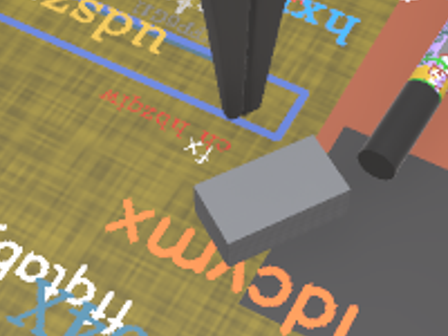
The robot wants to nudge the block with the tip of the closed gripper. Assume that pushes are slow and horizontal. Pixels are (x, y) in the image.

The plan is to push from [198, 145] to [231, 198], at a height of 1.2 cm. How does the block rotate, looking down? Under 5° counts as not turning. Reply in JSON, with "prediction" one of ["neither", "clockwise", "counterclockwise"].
{"prediction": "counterclockwise"}
